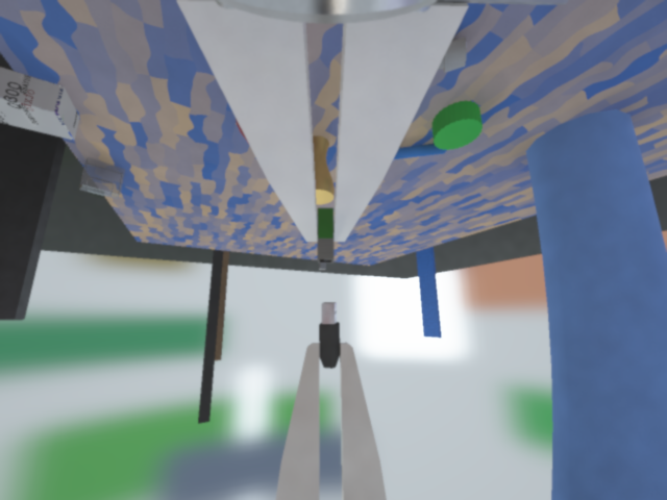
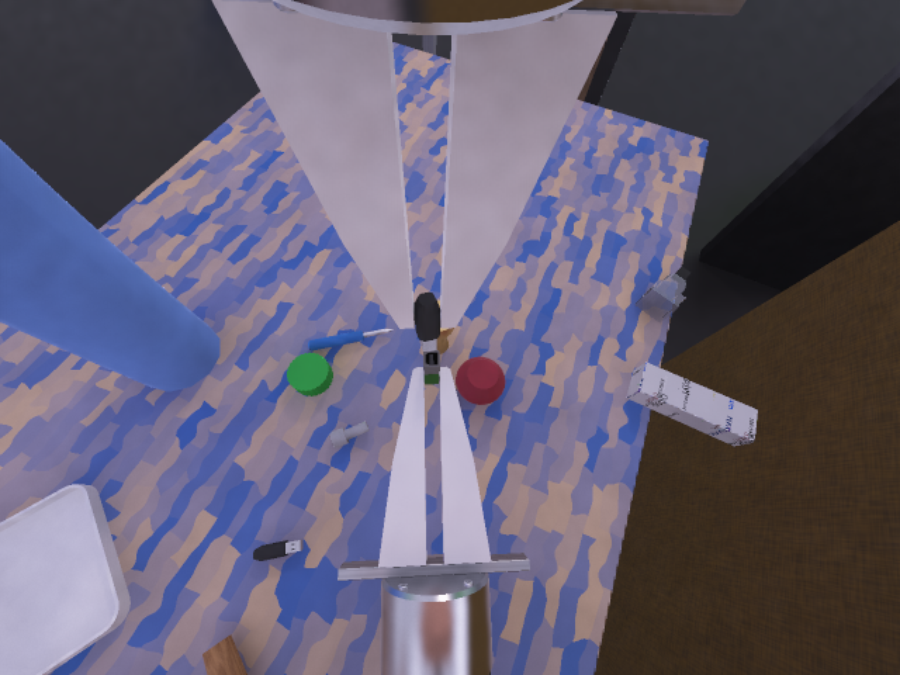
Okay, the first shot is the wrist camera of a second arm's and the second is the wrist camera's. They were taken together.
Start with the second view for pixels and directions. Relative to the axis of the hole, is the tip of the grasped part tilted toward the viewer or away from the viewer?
Toward
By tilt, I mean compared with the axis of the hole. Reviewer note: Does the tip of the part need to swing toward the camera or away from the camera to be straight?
The tip needs to swing 10° away from the camera.
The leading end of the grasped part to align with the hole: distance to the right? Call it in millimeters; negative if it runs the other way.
+2.0
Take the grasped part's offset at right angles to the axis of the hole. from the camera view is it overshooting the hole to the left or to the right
to the left
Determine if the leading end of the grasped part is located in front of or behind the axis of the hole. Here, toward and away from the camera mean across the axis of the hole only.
In front
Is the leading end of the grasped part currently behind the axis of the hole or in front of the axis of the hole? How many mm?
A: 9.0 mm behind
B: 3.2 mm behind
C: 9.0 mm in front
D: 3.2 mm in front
D
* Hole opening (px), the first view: [325, 261]
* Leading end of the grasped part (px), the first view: [329, 302]
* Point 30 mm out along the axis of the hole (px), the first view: [326, 309]
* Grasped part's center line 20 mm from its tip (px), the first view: [329, 336]
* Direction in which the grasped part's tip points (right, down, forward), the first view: [-0.01, -1.00, 0.05]
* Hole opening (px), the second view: [431, 358]
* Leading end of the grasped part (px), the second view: [428, 345]
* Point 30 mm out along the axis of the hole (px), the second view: [431, 336]
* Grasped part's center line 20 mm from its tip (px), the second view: [427, 322]
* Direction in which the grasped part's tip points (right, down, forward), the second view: [-0.03, 0.54, 0.84]
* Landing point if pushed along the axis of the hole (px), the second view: [428, 363]
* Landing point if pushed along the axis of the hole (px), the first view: [329, 259]
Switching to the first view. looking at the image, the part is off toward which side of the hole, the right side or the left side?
the right side
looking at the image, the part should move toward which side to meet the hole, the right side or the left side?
the left side
